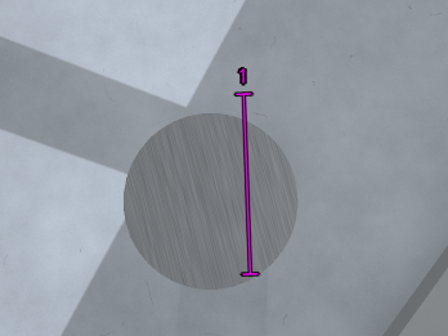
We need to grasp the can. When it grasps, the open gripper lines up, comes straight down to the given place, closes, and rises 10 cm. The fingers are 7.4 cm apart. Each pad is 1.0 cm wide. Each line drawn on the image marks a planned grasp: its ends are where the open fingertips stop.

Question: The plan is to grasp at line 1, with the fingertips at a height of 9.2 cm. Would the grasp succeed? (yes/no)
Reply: yes
